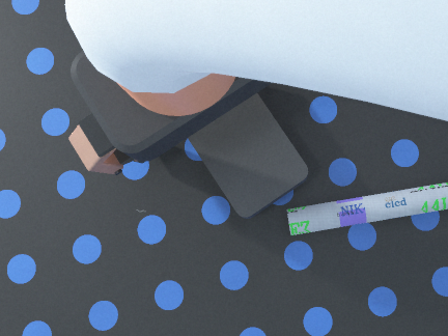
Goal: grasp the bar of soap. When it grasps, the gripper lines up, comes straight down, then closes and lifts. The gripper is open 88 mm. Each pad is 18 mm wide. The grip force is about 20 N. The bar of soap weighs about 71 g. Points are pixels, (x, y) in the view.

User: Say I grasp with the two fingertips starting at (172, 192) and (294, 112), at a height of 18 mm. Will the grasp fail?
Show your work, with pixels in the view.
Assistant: Way in: clear.
The fingers overlap it by 5 mm from their tips.
Width at the pads: 50 mm
Once gripped, the pads press on it head-on.
Weight: about 71 g
Center of mass: (242, 146), 1 mm horizontally from the middle of where it's gripped
The pads can hold that.
Answer: No
